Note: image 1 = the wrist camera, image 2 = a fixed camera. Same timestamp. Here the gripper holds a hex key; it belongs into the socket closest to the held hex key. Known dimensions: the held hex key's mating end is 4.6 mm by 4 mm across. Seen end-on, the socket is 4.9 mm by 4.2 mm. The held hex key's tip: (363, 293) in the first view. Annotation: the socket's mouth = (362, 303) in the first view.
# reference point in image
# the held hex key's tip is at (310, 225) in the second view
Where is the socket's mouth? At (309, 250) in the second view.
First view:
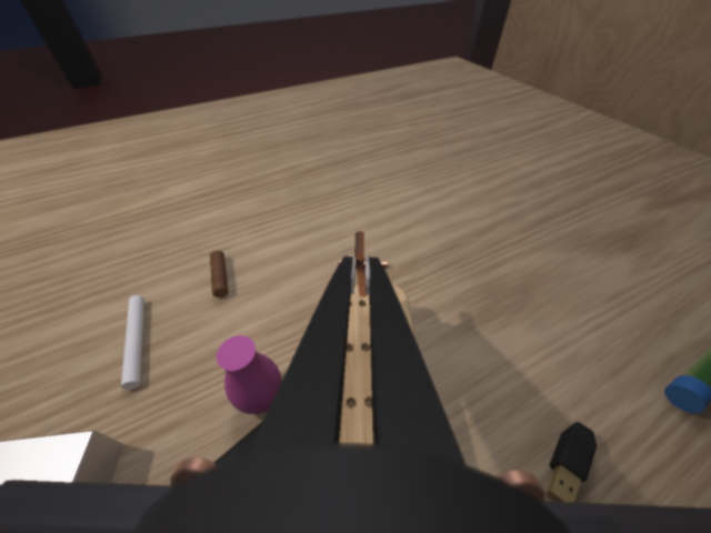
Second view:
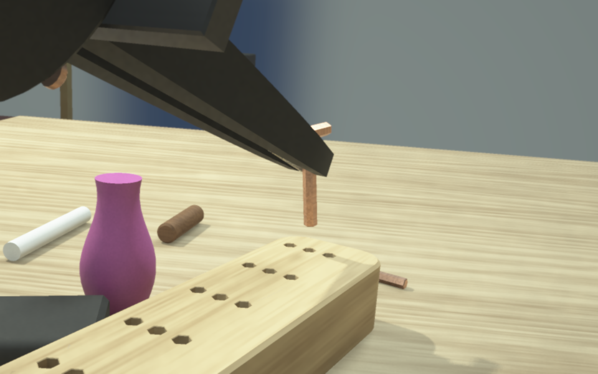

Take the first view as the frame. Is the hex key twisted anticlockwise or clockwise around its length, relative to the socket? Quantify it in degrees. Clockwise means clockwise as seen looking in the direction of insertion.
Unclear from this view: somewhere between 26 degrees clockwise and 3 degrees anticlockwise. A closer look or another angle would help.
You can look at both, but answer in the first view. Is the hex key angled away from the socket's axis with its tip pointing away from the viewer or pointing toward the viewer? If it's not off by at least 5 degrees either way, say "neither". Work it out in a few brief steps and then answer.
If it were straight, the hex key would be seen about 37° from end-on
It's seen about 34° from end-on
Its rear end leans 37 - 34 = 3° toward the viewer, so its tip points away from the viewer
=> neither
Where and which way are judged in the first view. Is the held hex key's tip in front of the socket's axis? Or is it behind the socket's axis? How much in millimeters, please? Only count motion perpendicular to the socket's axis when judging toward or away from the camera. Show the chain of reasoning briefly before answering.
The first view: tip at (363, 293), socket at (362, 303)
The second view: tip at (310, 225), socket at (309, 250)
Let g be the gap along the axis, d the offset away from the first view's camera, and s the offset to the right in the first view
s ≈ 0.1 mm
In the first view it looks 4.7 mm out along the axis: 0.58 g + 0.82 d = 4.7
In the second view it looks 8.4 mm out along the axis: 0.94 g + 0.28 d - 0.18 s = 8.4
Solving: g = 9.2 mm, d = -0.8 mm
=> 0.8 mm in front
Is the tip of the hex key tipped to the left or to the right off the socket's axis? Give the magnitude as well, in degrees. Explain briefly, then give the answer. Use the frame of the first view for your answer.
Tip at (363, 293)
30 mm back along its center line: (359, 255)
If it were straight, that would be at (364, 252)
The difference has a component of 5.1 px to the left
At about 2.3 px/mm, that's 5.1 / 2.3 = 2.2 mm
Its rear end leans asin(2.2 / 30) = 4° that way, so its tip points to the right
=> 4 degrees right
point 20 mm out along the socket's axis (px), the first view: (363, 279)
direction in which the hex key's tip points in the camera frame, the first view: [0.08, 0.63, 0.77]
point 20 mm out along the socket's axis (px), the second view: (313, 194)
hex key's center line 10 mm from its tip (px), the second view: (309, 197)
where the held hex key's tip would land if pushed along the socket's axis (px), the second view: (308, 250)
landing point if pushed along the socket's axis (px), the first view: (362, 304)
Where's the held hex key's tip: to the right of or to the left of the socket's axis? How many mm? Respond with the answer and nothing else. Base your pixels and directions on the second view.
0.3 mm left
